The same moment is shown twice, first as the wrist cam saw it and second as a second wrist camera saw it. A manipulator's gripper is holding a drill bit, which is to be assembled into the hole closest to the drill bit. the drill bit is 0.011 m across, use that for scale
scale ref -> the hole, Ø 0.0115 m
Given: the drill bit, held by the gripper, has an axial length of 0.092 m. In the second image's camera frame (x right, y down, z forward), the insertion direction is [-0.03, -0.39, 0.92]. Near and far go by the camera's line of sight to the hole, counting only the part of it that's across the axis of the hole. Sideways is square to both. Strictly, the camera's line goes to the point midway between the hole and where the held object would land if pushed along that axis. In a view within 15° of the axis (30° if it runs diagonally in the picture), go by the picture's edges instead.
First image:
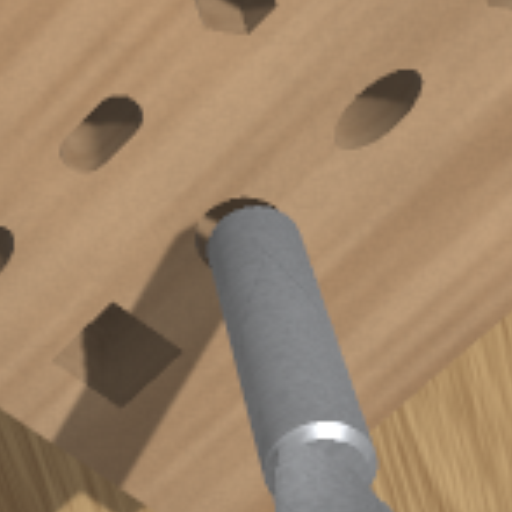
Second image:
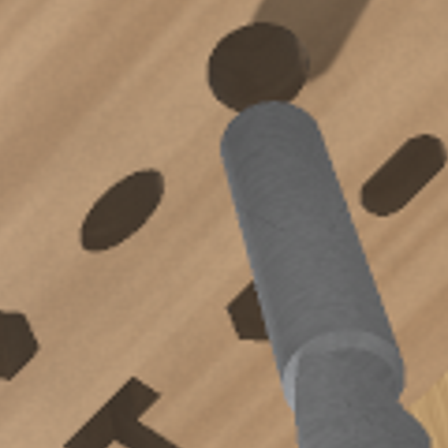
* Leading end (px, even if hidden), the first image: [252, 241]
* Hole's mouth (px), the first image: [242, 237]
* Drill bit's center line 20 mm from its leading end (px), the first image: [283, 343]
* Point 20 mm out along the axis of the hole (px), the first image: [263, 337]
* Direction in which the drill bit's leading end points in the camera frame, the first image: [0.00, -0.41, 0.91]
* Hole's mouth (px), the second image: [258, 69]
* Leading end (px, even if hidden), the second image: [269, 140]
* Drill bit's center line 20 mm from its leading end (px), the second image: [302, 247]
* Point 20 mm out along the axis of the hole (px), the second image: [296, 162]
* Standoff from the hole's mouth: 8 mm
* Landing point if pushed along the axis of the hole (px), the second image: [255, 105]
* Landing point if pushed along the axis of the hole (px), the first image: [244, 205]

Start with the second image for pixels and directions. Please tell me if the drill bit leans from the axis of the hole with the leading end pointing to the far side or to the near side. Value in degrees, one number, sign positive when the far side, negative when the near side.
-1

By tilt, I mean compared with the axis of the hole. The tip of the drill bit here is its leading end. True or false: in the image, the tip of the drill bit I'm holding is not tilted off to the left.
True

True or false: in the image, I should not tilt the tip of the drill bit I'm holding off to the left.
False

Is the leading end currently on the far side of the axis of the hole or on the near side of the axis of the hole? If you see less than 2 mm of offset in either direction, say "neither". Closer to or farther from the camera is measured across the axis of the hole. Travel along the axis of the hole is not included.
Far side

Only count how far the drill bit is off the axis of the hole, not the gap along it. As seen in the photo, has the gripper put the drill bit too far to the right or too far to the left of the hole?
It has put it too far to the left.
